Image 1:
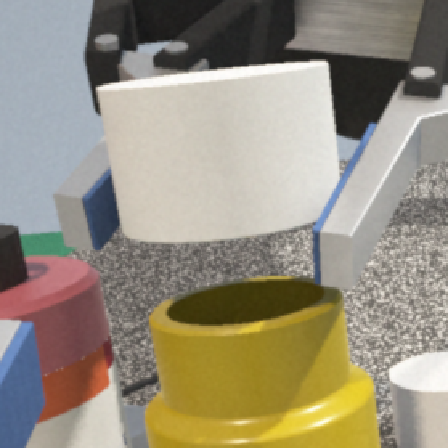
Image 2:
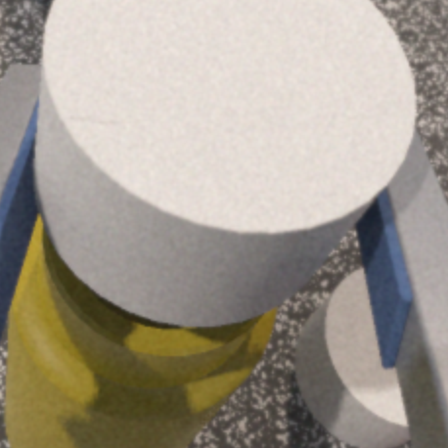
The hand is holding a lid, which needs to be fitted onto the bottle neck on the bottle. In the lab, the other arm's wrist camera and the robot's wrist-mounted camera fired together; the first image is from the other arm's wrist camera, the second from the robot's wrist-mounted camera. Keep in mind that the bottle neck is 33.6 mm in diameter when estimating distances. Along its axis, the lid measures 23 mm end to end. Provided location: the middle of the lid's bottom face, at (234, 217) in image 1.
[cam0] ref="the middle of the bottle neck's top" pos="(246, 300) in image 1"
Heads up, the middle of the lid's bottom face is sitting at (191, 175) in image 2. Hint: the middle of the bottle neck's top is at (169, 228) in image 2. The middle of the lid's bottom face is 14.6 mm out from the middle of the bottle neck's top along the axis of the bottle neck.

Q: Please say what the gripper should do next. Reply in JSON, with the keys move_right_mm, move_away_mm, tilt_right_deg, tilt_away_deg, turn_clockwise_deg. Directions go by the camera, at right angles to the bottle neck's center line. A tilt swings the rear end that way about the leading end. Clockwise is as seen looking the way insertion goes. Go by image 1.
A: {"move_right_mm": 0.0, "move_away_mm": 0.0, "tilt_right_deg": 0, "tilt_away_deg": 0, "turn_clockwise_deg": 0}
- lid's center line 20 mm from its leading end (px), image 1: (216, 96)
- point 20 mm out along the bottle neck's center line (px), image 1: (229, 185)
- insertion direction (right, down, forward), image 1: [0.10, 0.95, 0.31]
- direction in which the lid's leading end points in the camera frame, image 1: [0.10, 0.95, 0.31]
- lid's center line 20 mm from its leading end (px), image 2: (229, 77)
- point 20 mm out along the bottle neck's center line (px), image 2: (200, 152)
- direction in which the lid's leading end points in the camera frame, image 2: [-0.23, 0.59, 0.77]
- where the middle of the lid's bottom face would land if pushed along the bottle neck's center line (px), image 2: (169, 228)
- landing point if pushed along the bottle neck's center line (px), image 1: (246, 300)
